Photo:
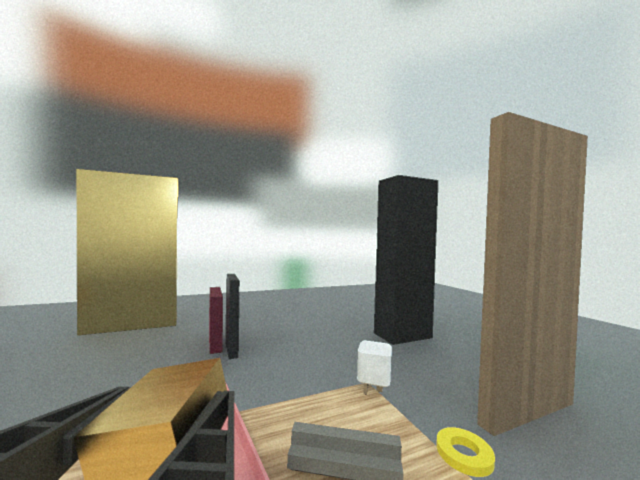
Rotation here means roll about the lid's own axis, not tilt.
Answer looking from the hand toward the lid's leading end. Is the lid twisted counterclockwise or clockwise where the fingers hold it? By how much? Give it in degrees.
12° counterclockwise
